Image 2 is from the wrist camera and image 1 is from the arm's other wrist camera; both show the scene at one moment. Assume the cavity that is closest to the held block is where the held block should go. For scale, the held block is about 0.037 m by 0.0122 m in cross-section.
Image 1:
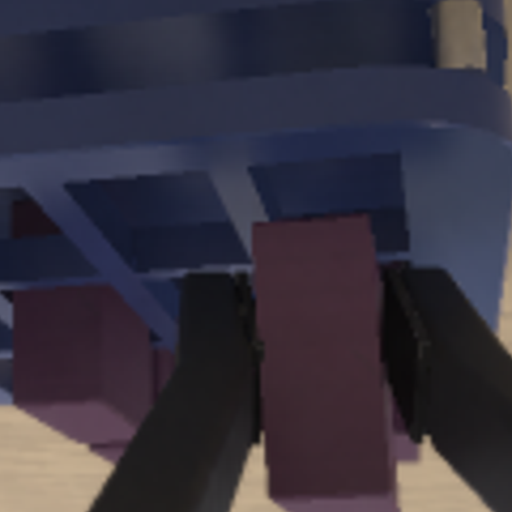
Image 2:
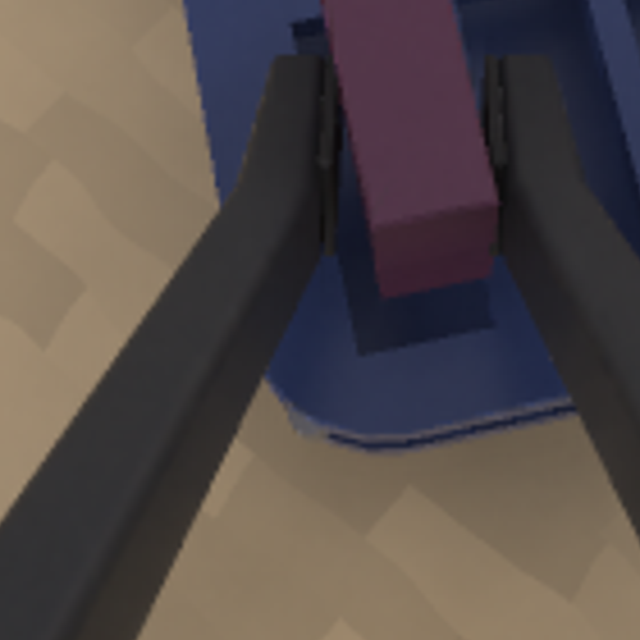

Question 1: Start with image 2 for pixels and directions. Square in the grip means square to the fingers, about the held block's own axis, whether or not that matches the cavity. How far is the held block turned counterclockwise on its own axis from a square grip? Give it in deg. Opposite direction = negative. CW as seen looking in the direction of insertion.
12
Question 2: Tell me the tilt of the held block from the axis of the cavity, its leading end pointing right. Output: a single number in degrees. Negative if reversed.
0
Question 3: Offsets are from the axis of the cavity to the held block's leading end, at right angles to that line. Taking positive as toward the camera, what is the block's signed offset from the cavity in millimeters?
-3.2 mm
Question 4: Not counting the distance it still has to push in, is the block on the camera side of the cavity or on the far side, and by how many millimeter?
On the far side, 3.2 mm.
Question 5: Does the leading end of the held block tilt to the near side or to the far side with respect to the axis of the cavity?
Near side
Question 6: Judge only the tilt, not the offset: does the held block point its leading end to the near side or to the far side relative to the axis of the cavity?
Near side
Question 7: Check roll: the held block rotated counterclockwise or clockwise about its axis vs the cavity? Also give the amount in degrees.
0 deg
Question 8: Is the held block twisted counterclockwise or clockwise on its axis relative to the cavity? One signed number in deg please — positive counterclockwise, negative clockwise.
0
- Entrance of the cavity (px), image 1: [336, 213]
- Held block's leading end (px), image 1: [322, 255]
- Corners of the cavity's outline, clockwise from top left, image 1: [246, 165], [400, 151], [410, 251], [286, 261]
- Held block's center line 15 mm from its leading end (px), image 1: [331, 385]
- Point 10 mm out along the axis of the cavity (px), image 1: [342, 298]
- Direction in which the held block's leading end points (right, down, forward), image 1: [-0.03, -0.97, 0.26]
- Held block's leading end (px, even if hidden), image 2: [401, 131]
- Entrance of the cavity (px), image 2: [389, 169]
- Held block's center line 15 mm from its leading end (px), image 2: [398, 85]
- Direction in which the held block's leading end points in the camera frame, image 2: [0.02, 0.39, 0.92]
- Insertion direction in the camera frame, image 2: [0.01, 0.37, 0.93]
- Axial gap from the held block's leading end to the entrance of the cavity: 4.1 mm
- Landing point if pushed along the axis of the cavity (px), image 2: [402, 141]
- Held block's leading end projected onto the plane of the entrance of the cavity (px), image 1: [319, 221]
